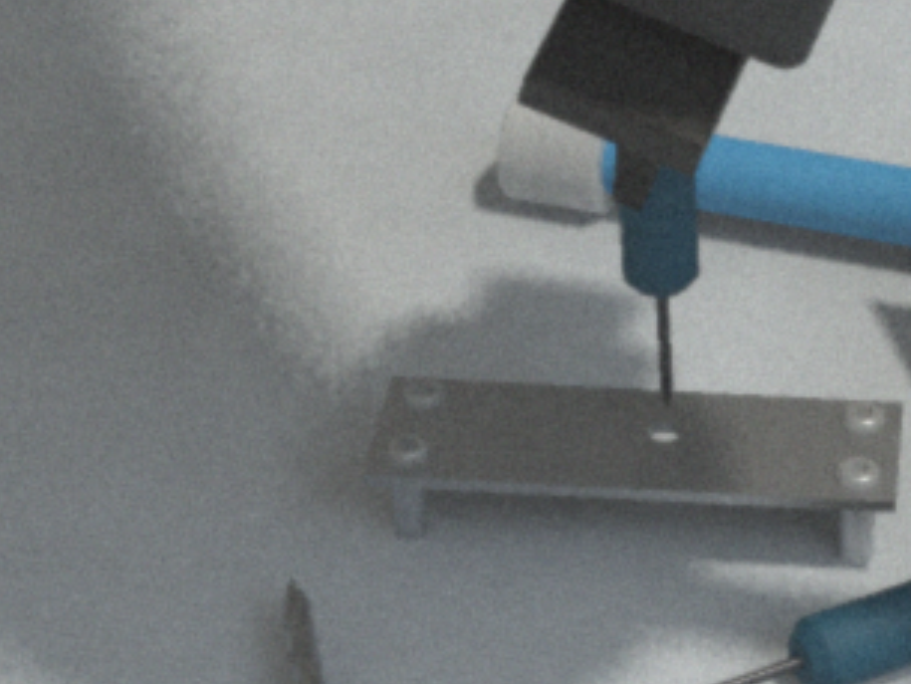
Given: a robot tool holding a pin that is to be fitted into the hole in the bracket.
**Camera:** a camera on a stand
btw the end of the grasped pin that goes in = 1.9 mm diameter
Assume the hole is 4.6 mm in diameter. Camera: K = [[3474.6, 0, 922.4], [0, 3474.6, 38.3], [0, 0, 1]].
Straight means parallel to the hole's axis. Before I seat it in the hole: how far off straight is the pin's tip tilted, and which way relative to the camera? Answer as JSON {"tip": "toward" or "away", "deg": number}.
{"tip": "toward", "deg": 7}
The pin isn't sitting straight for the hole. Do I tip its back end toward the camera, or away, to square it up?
Toward
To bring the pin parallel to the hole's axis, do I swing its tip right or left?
Left
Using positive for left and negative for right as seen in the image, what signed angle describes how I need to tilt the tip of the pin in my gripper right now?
3°
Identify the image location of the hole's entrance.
(664, 431)
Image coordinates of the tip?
(667, 408)
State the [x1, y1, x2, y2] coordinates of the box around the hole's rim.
[648, 422, 681, 440]
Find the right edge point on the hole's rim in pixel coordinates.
(681, 431)
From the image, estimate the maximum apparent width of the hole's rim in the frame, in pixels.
33
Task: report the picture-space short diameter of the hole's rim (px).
18
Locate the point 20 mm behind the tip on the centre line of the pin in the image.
(661, 278)
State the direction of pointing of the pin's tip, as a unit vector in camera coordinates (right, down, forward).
[0.02, 0.94, 0.35]
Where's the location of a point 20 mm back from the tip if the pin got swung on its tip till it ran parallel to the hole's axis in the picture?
(668, 286)
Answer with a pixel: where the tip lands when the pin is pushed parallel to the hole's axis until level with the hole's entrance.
(667, 432)
